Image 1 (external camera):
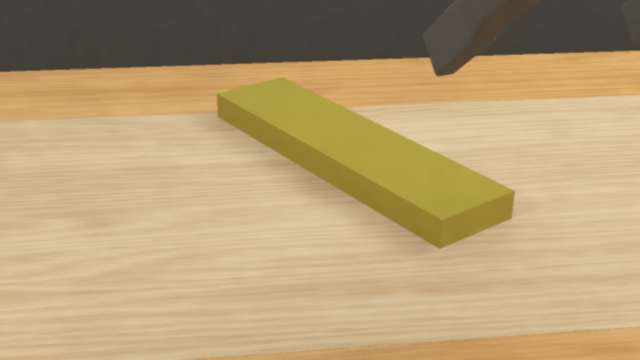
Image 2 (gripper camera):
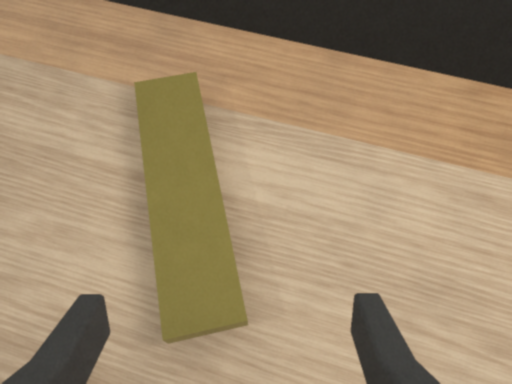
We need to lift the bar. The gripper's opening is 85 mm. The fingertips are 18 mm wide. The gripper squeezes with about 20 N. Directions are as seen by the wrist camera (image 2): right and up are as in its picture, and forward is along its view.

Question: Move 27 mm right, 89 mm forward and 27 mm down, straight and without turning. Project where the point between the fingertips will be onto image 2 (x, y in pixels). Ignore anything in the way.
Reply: [287, 315]

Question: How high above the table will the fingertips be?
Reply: -4 mm

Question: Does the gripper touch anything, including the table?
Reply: Yes.
